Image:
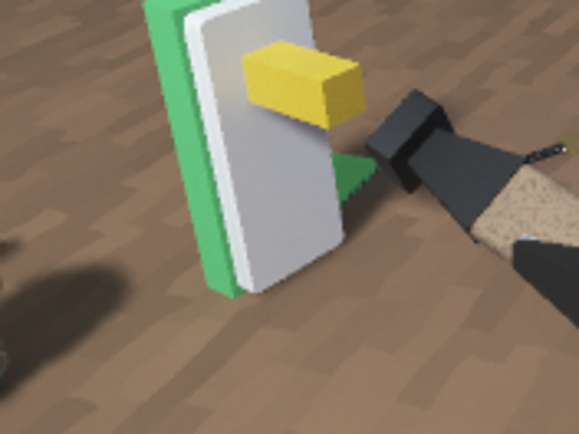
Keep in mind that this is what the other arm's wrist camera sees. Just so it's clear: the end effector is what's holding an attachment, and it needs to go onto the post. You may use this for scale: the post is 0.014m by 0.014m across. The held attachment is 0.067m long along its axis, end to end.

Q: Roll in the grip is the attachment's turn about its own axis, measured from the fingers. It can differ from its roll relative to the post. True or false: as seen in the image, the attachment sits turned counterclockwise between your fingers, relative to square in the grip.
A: True
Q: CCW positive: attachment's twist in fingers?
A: +31°
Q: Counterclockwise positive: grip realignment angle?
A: -31°
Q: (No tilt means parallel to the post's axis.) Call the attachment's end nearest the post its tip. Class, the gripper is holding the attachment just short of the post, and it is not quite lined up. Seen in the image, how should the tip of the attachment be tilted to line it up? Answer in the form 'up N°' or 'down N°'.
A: down 13°
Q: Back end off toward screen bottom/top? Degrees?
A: Toward screen bottom, 13°
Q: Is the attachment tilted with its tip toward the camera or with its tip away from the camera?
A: It's tilted 9° with its tip toward the camera.
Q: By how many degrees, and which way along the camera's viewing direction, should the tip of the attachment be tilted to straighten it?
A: 9° away from the camera
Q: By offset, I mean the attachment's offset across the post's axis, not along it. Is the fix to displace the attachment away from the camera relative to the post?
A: Yes
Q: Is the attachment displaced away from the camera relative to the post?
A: No
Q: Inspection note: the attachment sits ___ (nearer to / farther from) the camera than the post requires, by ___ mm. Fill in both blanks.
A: Nearer to, 7.0 mm
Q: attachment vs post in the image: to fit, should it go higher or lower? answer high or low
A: high
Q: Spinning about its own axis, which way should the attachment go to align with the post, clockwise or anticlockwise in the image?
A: It should go clockwise.
